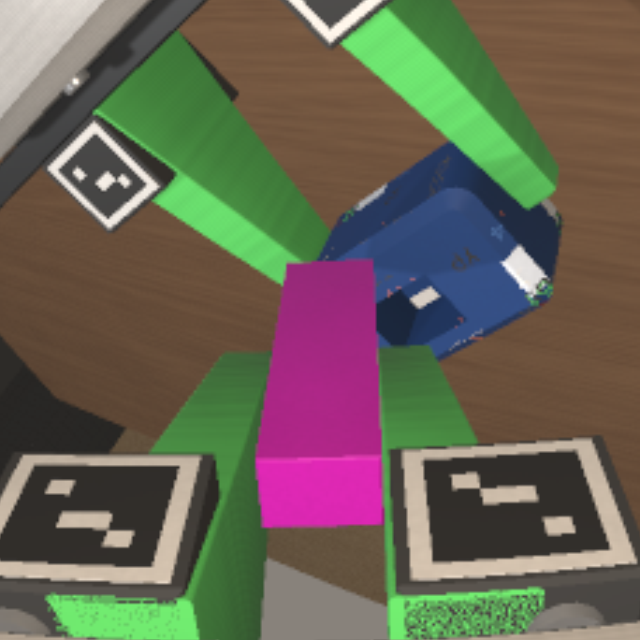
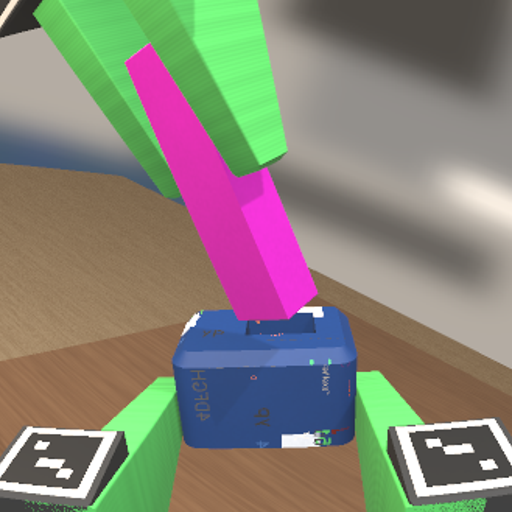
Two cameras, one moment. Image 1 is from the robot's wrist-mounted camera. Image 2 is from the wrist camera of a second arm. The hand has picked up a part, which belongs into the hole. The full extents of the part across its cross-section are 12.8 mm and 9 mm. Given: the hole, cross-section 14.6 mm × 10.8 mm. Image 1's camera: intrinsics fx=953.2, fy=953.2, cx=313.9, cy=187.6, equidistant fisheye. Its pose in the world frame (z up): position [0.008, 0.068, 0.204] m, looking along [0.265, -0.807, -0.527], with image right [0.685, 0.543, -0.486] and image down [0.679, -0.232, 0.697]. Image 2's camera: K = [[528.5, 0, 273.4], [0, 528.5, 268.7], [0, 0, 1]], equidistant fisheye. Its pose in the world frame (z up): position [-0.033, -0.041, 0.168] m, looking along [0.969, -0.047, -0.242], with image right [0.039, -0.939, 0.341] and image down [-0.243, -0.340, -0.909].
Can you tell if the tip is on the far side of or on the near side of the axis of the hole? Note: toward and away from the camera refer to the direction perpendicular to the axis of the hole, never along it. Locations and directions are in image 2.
Near side

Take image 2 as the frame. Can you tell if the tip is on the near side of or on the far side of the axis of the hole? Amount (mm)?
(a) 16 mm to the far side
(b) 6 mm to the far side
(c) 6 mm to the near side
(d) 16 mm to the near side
d

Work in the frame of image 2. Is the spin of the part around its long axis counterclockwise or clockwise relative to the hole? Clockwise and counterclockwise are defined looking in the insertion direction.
Clockwise

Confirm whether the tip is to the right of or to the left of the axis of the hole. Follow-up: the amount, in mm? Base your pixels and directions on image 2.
0 mm

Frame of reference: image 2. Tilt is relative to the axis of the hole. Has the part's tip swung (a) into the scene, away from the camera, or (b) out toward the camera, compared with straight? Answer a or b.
b

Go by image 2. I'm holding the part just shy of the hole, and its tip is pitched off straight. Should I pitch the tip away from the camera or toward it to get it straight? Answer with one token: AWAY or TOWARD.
AWAY
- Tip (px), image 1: (331, 287)
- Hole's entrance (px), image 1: (413, 316)
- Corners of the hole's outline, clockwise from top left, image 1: (359, 313), (425, 274), (468, 320), (402, 356)
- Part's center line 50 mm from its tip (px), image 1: (321, 488)
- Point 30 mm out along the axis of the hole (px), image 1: (366, 446)
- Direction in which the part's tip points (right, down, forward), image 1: [0.04, -0.32, 0.95]
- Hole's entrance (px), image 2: (280, 323)
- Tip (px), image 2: (277, 308)
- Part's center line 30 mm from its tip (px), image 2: (211, 153)
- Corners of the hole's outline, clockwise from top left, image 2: (248, 314), (313, 312), (315, 332), (245, 335)
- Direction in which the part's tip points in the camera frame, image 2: [0.38, 0.89, 0.27]
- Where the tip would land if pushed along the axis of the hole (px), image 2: (280, 357)
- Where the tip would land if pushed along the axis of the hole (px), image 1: (349, 250)

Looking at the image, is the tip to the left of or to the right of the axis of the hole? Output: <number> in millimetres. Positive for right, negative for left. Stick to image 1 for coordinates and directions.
-14

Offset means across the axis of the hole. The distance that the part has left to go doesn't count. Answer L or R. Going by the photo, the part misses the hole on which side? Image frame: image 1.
L
